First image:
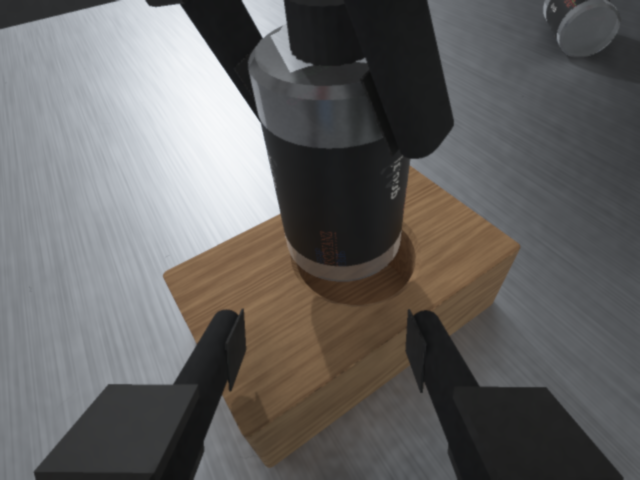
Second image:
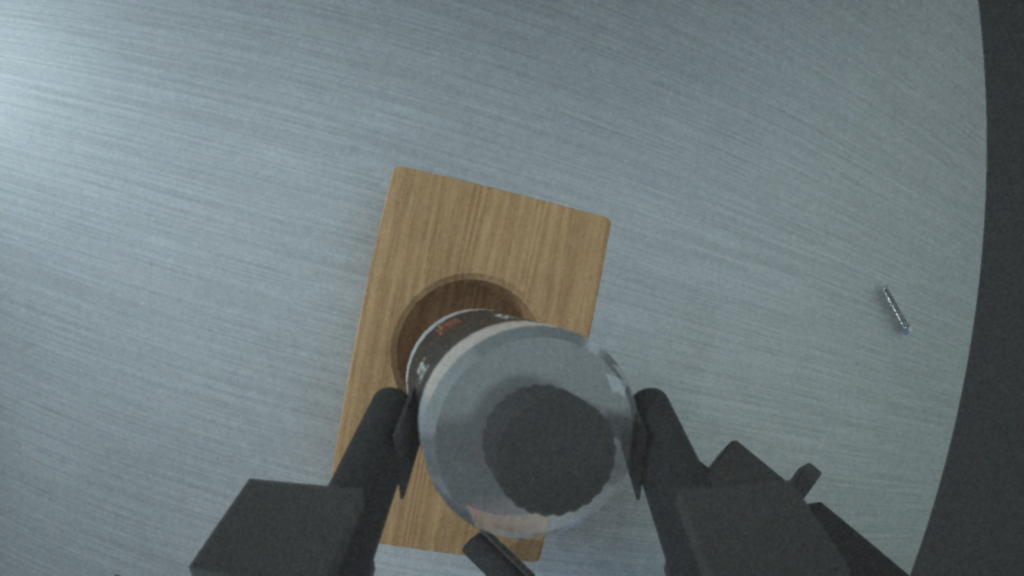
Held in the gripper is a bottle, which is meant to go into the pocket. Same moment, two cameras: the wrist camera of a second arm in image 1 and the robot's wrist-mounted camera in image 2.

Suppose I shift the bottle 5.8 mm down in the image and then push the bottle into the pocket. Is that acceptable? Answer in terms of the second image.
Not yet. That move goes the wrong way. Move the bottle 5.8 mm up in the image. Then guide it straight in.
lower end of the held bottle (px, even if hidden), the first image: (343, 238)
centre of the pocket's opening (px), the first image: (355, 250)
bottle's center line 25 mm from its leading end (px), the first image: (340, 188)
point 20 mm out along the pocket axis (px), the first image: (355, 215)
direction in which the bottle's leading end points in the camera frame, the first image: [0.08, 0.64, 0.76]
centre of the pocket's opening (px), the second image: (472, 354)
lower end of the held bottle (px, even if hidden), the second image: (475, 378)
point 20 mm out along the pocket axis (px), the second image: (483, 361)
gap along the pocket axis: 12.0 mm
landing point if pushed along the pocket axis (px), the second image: (469, 372)
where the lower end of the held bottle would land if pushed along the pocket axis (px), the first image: (343, 258)
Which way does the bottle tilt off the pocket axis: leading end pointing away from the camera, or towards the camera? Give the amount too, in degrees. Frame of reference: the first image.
1 degree away
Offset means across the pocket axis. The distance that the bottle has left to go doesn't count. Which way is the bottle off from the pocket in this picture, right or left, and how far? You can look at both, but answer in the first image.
Left, 4.6 mm
